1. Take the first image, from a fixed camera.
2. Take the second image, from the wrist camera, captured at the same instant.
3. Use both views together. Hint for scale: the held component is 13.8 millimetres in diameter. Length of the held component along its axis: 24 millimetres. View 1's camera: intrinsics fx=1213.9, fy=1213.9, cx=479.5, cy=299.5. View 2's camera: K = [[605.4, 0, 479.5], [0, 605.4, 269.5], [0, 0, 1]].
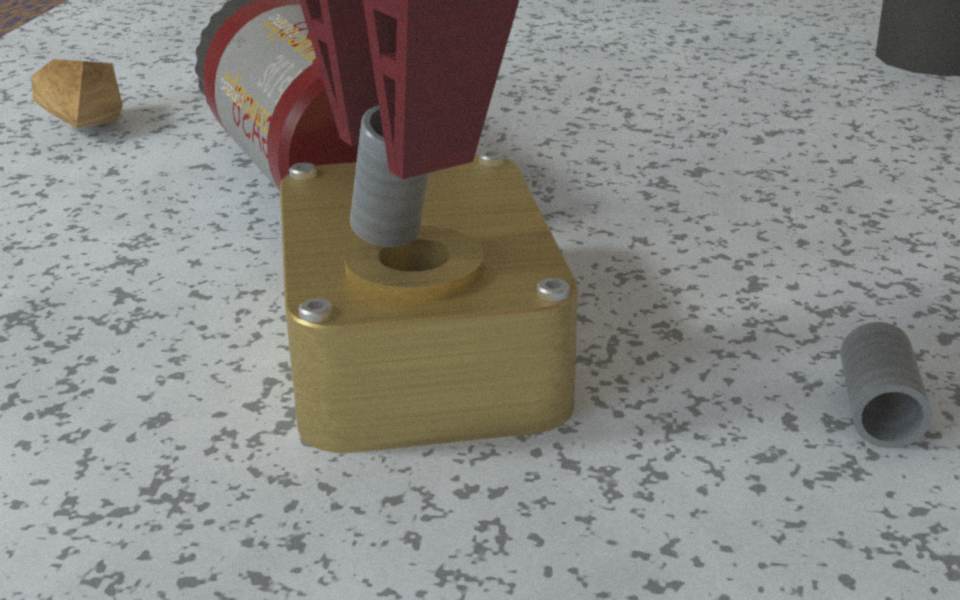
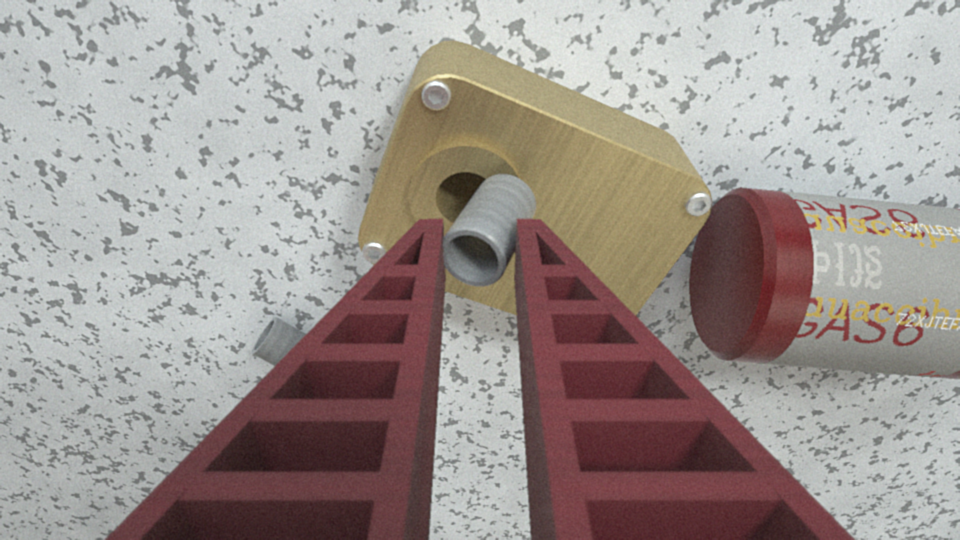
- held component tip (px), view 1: (385, 223)
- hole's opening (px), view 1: (414, 255)
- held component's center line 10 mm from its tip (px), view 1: (391, 183)
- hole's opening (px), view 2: (465, 199)
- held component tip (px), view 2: (506, 202)
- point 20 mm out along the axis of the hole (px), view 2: (463, 246)
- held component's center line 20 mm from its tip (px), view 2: (478, 248)
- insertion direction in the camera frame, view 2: [0.00, -0.58, 0.82]
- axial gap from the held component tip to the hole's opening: 3.4 mm
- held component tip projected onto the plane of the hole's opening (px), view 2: (505, 195)
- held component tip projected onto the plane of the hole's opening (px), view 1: (386, 239)
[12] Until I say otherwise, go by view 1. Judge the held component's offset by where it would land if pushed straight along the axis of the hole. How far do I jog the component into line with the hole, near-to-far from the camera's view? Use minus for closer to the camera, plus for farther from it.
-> -7.6 mm
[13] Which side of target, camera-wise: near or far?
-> Far.
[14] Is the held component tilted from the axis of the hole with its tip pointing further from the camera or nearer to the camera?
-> further
